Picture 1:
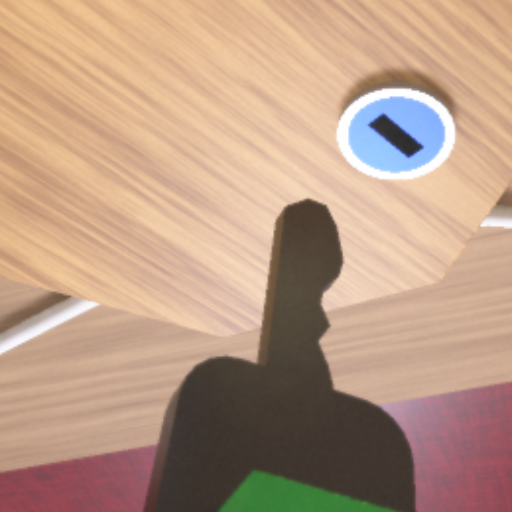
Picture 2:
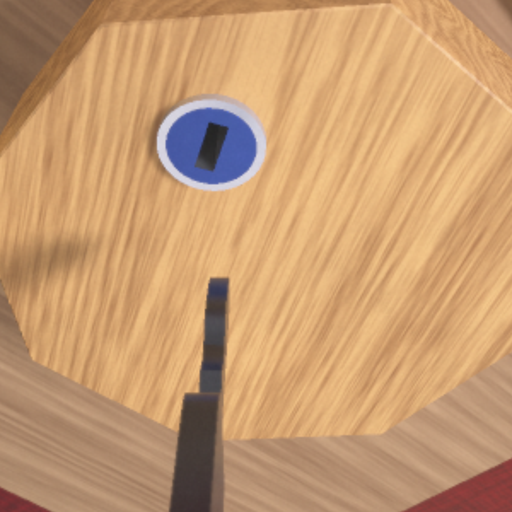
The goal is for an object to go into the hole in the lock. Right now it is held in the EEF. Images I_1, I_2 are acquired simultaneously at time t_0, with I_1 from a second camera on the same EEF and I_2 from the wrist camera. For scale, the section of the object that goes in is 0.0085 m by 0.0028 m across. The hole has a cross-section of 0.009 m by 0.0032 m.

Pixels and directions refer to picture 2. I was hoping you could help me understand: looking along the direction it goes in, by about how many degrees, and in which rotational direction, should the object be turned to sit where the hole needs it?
17.1° clockwise

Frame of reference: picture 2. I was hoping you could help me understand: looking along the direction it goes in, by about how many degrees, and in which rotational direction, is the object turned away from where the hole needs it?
17.1° counterclockwise

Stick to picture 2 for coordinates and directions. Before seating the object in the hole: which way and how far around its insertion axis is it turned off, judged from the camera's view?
counterclockwise 17.1°

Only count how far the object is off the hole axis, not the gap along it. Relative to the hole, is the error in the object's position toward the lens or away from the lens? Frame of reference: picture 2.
Away from the lens

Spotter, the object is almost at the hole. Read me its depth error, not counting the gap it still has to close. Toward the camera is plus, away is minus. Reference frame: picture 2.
-11.1 mm

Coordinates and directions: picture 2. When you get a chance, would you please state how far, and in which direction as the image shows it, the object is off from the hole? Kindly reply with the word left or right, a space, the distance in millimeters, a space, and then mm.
right 3.4 mm

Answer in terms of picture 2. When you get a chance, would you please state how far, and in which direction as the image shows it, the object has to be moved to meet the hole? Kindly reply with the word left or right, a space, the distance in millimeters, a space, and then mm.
left 3.4 mm

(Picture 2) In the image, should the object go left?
Yes
